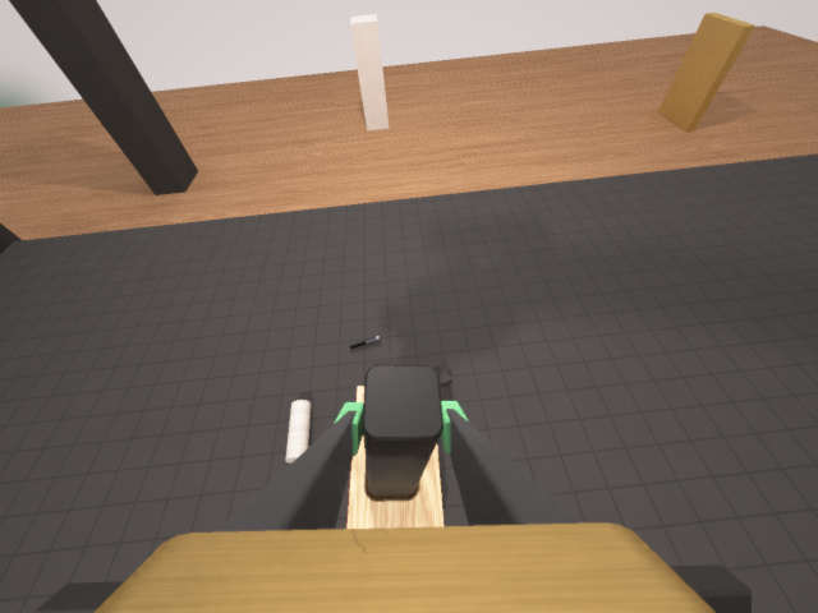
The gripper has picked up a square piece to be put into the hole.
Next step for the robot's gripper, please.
It's lined up and straight, so guide it straight in.

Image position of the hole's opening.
[392, 469]

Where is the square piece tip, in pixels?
[392, 468]

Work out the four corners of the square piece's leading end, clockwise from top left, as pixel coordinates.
[371, 446], [413, 445], [415, 493], [369, 494]

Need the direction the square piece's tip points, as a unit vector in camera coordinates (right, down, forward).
[-0.07, 0.63, 0.77]

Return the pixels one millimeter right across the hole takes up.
1.3

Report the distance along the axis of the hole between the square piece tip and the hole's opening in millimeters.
Hard to tell when looking along the axis: probably 0 to 12 mm. A look from the side would help.

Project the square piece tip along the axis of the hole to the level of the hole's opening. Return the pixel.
[392, 469]

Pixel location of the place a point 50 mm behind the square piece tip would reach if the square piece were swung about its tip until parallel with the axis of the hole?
[395, 450]
